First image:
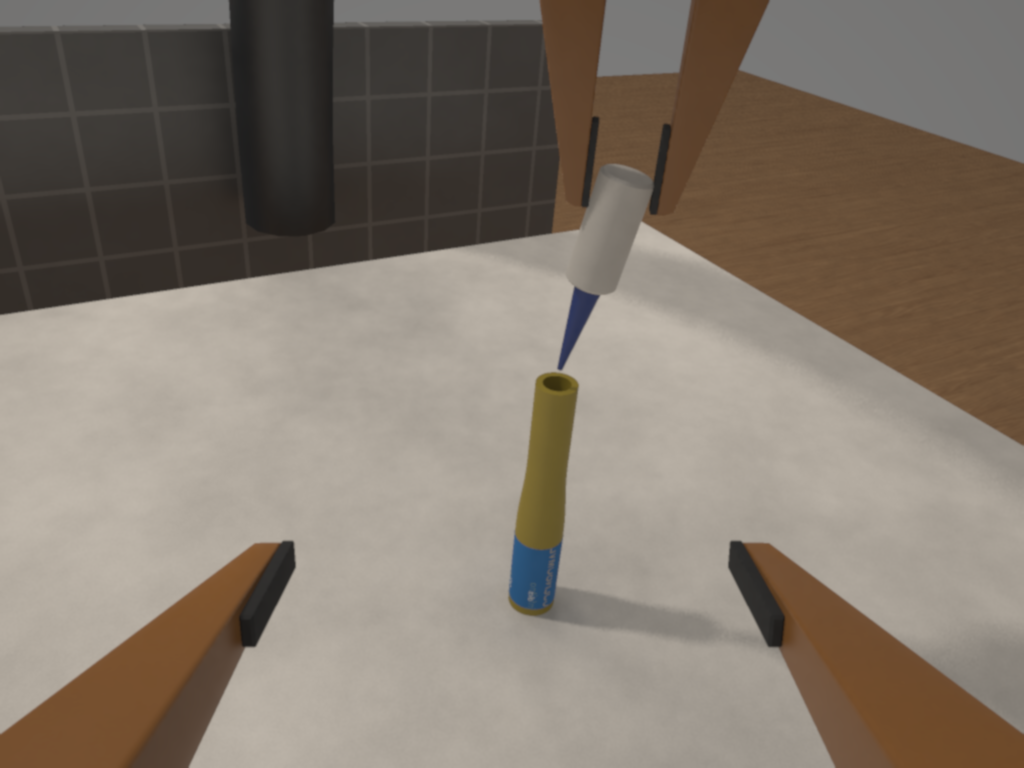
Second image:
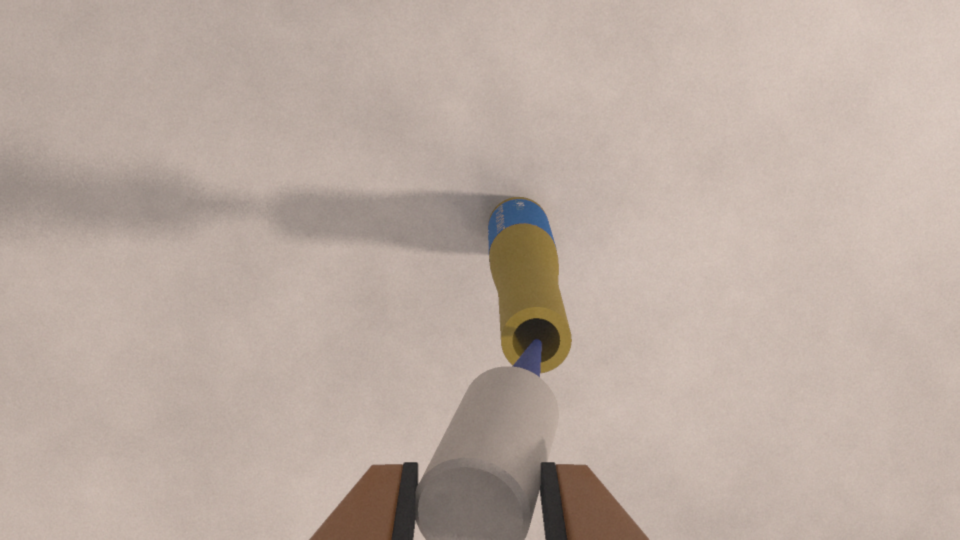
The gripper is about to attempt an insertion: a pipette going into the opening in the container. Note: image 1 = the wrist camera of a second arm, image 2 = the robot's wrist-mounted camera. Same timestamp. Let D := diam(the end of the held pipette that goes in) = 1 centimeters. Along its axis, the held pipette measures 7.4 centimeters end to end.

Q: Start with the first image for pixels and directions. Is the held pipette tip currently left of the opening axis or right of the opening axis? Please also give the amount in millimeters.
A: 0 mm
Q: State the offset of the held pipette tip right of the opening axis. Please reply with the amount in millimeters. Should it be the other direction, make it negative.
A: 0
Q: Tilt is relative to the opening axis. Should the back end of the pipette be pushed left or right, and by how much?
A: Left, 11°
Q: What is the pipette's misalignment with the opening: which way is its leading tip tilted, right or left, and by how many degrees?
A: Left, 11 degrees
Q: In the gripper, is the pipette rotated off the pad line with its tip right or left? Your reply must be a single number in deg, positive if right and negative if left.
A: -11
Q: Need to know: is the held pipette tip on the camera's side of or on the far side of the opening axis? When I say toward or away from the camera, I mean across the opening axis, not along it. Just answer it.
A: camera's side
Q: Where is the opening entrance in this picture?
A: [557, 383]
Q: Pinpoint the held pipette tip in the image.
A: [559, 369]
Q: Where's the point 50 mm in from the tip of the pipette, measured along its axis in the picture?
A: [604, 242]
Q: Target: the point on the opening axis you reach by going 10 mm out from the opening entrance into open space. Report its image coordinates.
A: [560, 359]
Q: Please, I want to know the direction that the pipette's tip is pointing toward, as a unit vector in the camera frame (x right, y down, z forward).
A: [-0.26, 0.81, 0.52]
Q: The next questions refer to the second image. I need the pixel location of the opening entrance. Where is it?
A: [536, 340]
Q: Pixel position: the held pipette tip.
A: [536, 343]
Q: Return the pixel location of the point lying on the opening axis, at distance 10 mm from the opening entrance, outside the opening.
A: [538, 356]
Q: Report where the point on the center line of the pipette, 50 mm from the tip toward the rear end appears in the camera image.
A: [497, 445]
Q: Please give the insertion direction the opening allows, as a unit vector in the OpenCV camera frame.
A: [0.00, -0.28, 0.96]
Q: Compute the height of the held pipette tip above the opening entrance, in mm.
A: 7 mm
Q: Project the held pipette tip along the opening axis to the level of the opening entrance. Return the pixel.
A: [535, 332]
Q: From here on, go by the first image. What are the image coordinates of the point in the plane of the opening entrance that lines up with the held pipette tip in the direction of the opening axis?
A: [557, 386]
